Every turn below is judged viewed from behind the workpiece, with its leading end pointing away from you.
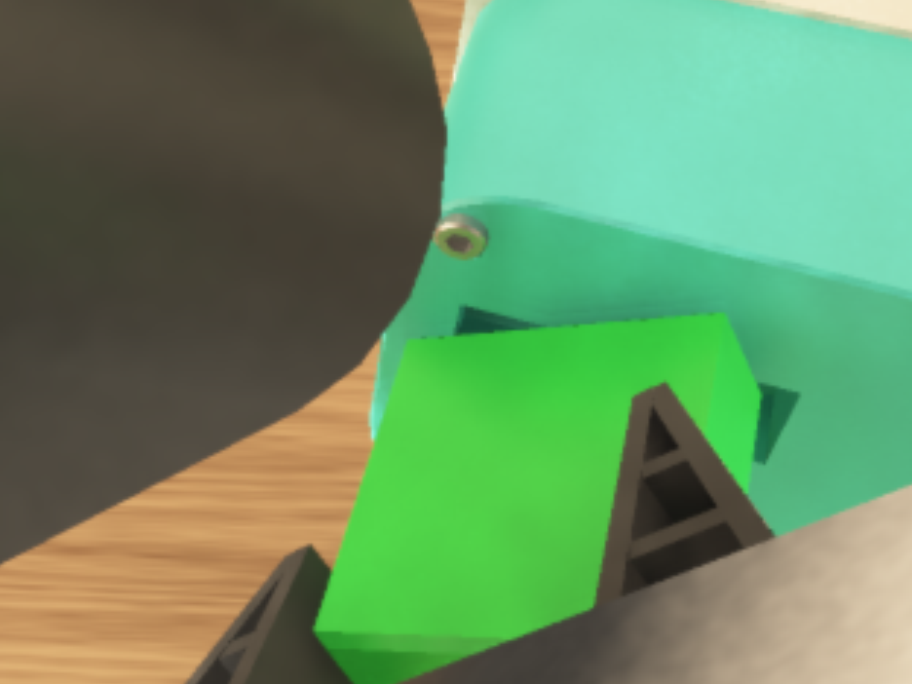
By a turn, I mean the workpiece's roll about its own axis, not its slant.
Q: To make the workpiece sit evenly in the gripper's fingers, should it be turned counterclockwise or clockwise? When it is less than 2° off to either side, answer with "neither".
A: Counterclockwise

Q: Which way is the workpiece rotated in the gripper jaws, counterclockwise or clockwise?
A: Clockwise
